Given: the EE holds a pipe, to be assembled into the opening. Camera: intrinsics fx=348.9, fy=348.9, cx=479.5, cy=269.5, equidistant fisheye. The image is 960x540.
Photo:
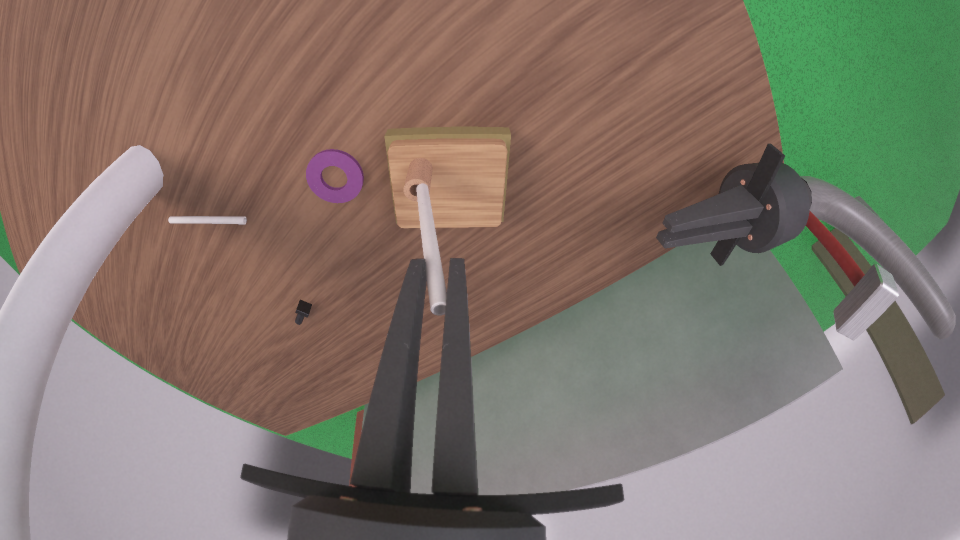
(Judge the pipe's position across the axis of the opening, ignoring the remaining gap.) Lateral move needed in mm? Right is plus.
-4 mm

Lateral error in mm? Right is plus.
4 mm

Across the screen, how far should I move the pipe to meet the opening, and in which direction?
4 mm to the left

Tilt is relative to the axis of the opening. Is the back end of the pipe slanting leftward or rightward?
It slants rightward.

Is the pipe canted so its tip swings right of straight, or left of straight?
Left

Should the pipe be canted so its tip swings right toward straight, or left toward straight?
Right

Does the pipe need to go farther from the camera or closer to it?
Farther from the camera, by 2 mm.

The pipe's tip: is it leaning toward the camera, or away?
away
